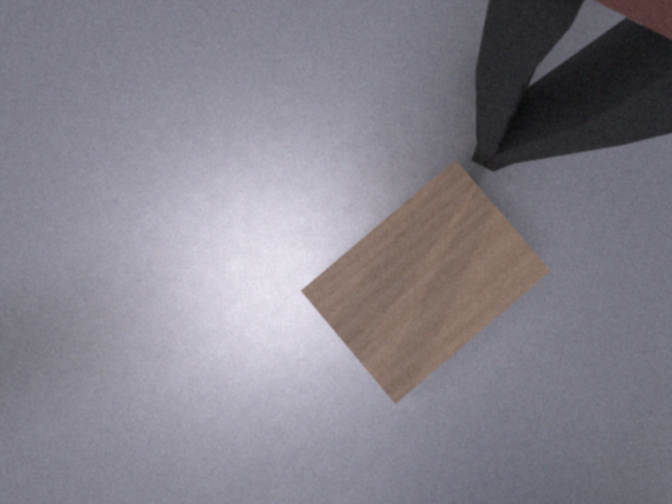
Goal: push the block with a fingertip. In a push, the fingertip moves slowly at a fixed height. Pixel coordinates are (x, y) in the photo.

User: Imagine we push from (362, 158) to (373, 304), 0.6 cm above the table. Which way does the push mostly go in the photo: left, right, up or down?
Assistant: down

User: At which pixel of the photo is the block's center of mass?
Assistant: (422, 278)

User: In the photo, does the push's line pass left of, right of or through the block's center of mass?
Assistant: Left of it

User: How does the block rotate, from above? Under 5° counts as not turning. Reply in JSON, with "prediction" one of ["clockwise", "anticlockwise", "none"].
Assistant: {"prediction": "anticlockwise"}
